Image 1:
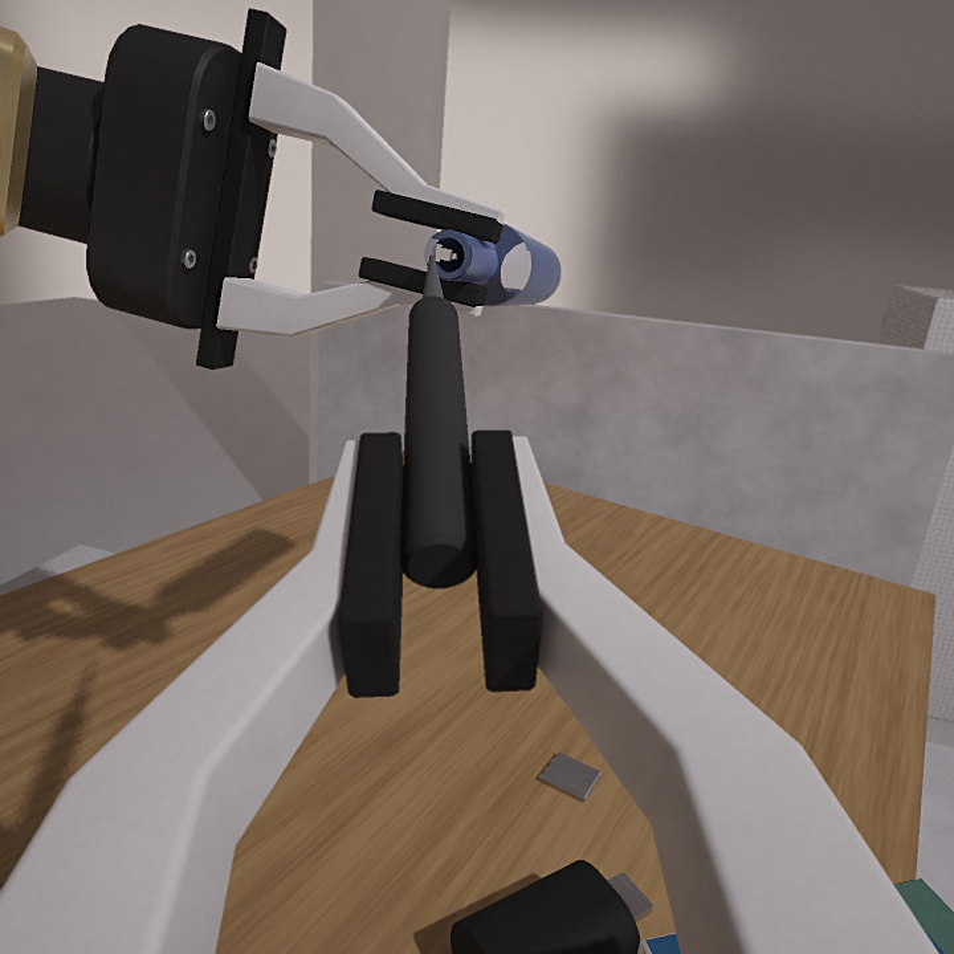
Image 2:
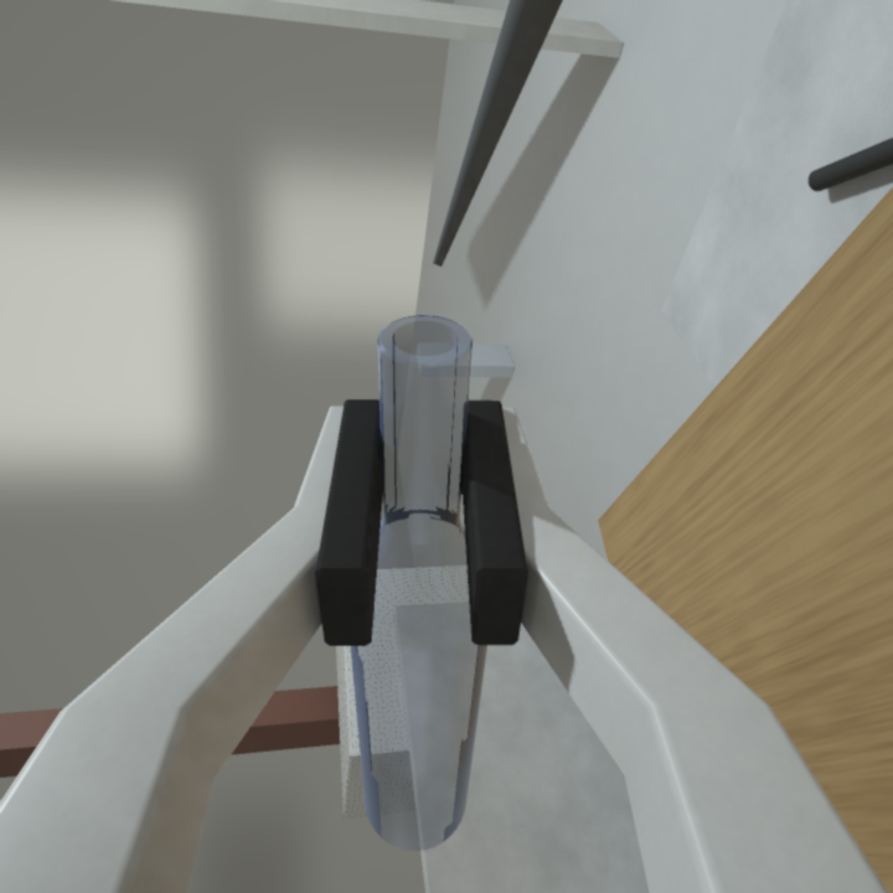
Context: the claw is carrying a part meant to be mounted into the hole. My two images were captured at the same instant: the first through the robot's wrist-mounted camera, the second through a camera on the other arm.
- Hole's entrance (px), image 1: (447, 255)
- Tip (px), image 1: (432, 256)
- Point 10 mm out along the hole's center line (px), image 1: (436, 252)
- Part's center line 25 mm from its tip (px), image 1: (433, 303)
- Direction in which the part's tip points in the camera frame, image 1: [-0.06, -0.59, 0.80]
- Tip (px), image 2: (437, 265)
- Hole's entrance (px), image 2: (425, 337)
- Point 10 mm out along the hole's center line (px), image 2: (426, 263)
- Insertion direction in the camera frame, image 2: [-0.04, 0.77, 0.64]
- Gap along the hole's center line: 10.2 mm
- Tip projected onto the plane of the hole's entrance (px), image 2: (434, 341)
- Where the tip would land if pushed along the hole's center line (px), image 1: (443, 259)
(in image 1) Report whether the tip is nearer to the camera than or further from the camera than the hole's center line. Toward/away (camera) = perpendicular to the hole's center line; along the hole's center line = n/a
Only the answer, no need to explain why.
Further
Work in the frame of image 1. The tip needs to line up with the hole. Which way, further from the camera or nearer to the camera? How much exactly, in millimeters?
0.8 mm nearer
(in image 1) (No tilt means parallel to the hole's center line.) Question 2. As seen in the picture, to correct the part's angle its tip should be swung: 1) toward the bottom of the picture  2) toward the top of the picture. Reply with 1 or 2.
1
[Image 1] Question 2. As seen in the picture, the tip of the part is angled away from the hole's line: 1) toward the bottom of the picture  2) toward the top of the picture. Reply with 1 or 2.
2
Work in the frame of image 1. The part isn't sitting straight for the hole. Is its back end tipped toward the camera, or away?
Toward
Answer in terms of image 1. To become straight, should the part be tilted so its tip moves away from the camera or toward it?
It should be tilted so its tip moves toward the camera.
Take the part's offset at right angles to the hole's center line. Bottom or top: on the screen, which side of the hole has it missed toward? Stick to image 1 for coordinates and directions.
bottom
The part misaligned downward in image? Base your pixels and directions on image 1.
Yes
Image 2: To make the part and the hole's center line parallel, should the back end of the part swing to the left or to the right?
Left
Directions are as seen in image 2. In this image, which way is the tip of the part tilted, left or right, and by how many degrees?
Left, 19 degrees
